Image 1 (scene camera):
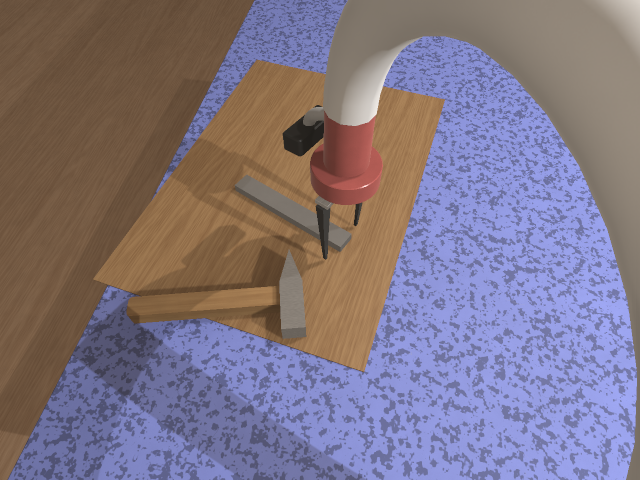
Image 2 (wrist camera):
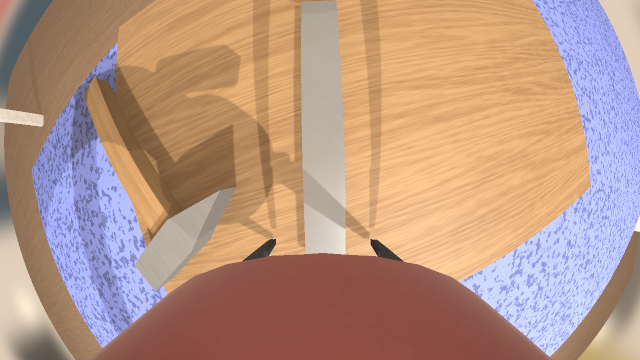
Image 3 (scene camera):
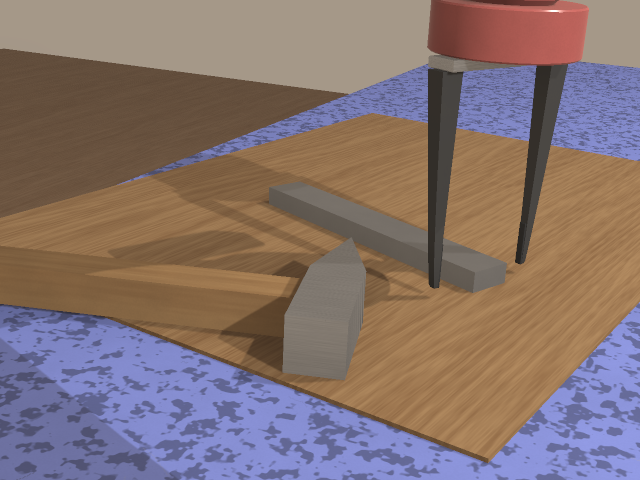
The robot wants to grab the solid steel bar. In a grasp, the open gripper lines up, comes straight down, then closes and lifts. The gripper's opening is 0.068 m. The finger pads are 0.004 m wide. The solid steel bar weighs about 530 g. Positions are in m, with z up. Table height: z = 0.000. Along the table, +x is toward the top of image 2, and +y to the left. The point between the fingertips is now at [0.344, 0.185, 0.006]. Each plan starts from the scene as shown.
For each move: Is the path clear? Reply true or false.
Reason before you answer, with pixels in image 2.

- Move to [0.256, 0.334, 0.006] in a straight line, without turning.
Path of the gripper's tip: [323, 242] to [170, 314]
Height above the table: 0.006 m to 0.006 m
Nothing is in the way.
Answer: true

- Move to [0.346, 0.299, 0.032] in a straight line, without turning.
Path of the gripper's tip: [323, 242] to [163, 240]
Height above the table: 0.006 m to 0.032 m
After 0.019 m, a finger hits the solid steel bar at [345, 247].
Answer: false

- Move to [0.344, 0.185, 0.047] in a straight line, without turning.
Path of the gripper's tip: [323, 242] to [323, 265]
Height above the table: 0.006 m to 0.047 m
Nothing is in the way.
Answer: true
